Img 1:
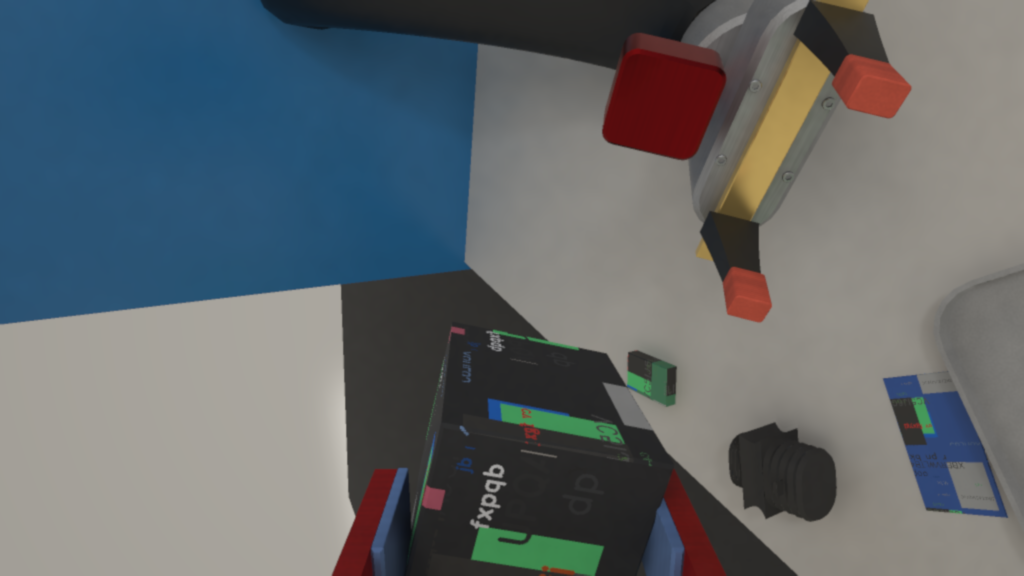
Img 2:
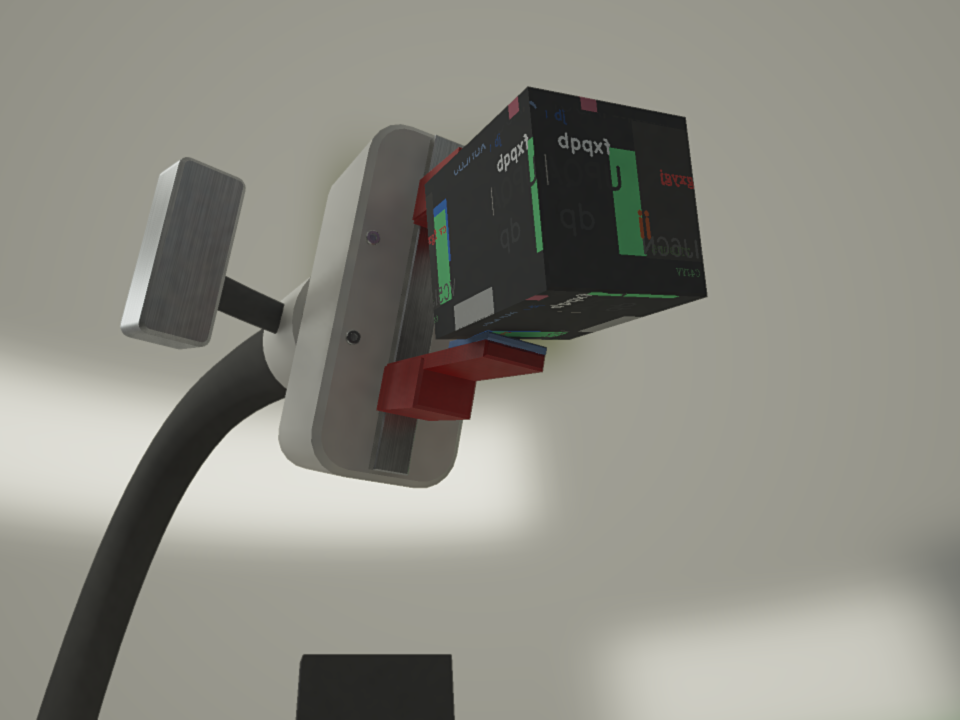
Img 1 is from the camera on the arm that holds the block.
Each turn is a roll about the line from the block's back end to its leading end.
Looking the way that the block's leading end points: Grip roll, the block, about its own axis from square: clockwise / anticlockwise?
Clockwise

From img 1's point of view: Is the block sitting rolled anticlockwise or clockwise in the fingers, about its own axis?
Clockwise

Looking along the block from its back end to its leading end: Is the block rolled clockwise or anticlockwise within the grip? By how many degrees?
Clockwise, 14 deg

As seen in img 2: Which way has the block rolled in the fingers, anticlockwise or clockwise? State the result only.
Anticlockwise
